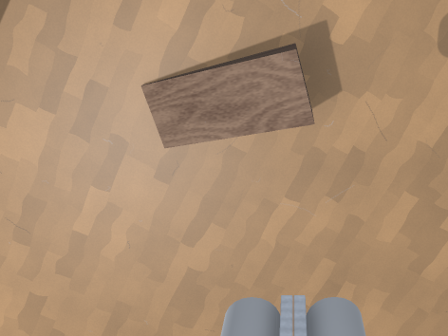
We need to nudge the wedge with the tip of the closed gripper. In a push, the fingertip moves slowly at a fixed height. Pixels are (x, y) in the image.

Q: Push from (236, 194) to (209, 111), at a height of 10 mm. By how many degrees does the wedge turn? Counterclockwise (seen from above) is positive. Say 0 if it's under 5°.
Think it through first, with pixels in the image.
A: In the image, it goes mostly up.
The center of mass is at (247, 95).
The push's line passes left of the center of mass.
Pushing up, left of the center of mass, turns it clockwise.
Answer: -32
